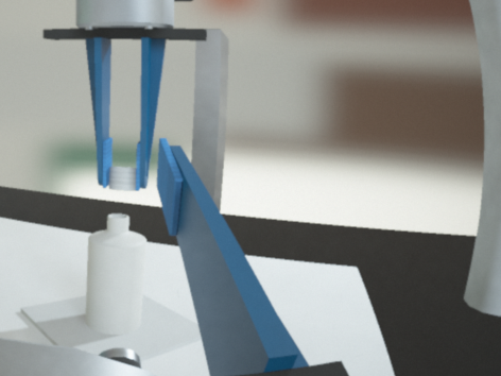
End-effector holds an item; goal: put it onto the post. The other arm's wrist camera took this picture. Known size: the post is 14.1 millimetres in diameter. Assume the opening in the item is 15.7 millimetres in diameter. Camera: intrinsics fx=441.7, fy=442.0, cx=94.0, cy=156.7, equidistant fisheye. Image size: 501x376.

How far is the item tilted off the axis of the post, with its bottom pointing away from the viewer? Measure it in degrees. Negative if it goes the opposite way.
-6
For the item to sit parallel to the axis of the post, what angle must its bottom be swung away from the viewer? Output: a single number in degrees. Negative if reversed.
6
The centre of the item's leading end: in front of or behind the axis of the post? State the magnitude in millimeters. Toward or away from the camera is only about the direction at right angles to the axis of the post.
Hard to tell from this view: somewhere between 10 mm in front and 3 mm behind. A closer look or another angle would help.
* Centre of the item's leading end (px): x=123, y=189
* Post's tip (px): x=118, y=216
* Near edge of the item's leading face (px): x=123, y=190
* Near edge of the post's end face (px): x=118, y=218
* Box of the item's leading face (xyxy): [108, 188, 137, 191]
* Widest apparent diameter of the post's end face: 21 px
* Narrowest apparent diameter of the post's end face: 5 px
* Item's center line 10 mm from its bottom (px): x=124, y=174
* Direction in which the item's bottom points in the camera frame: [-0.06, 1.00, -0.01]
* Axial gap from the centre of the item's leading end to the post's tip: 18 mm
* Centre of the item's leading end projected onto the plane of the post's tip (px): x=121, y=217
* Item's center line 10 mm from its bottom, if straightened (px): x=123, y=174
